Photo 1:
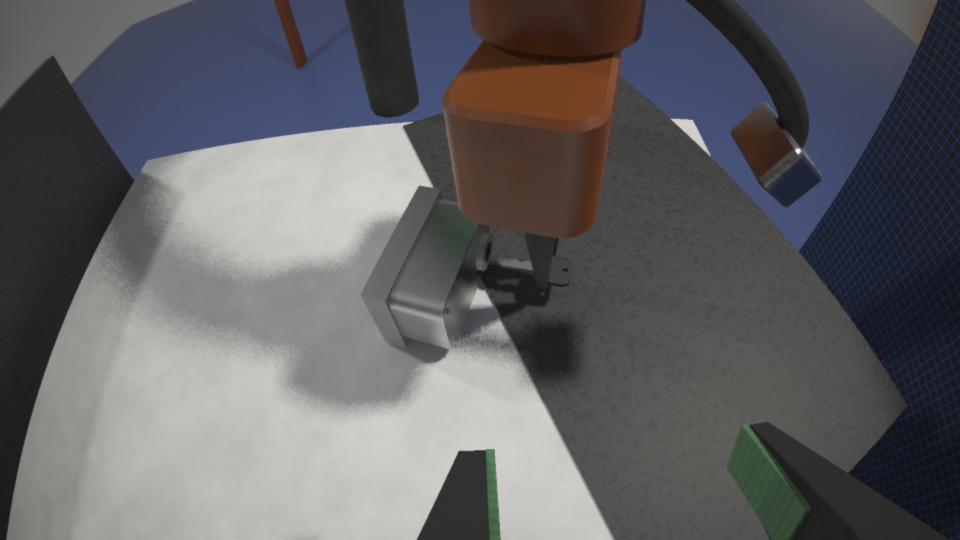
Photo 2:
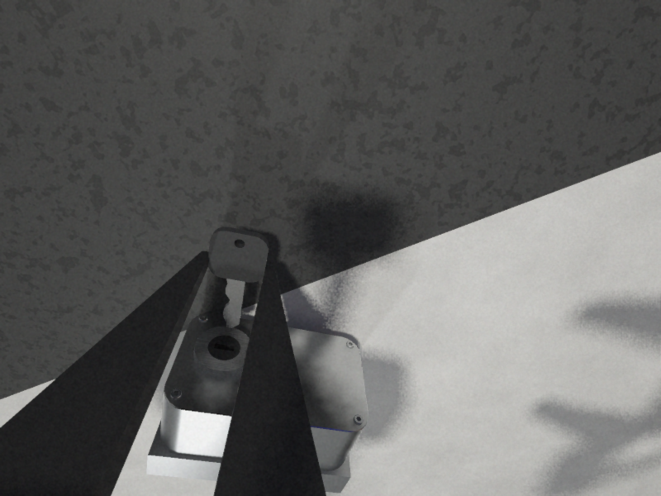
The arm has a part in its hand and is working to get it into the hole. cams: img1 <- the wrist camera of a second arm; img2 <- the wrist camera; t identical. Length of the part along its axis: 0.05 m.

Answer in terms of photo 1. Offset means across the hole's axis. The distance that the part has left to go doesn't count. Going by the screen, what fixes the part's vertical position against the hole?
Bring it higher

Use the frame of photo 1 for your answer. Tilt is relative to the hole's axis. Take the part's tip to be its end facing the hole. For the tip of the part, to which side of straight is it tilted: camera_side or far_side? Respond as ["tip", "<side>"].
["tip", "camera_side"]

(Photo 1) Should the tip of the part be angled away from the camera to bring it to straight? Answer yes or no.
yes

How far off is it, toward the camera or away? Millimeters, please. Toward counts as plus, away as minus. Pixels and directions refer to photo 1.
-5.1 mm
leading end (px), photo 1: [498, 260]
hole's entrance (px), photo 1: [487, 252]
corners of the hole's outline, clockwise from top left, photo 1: [489, 246], [489, 248], [485, 258], [485, 256]
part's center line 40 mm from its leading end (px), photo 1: [557, 270]
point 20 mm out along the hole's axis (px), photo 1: [516, 258]
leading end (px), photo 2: [229, 325]
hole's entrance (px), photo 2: [224, 347]
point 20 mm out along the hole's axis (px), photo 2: [230, 315]
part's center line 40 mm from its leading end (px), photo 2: [238, 253]
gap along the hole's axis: 7.3 mm
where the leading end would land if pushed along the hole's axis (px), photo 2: [227, 336]
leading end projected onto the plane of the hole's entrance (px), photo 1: [488, 258]

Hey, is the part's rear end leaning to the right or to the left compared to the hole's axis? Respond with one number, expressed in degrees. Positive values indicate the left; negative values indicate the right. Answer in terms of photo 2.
3

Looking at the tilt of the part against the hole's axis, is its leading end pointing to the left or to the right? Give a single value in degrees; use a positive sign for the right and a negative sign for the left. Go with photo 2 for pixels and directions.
3
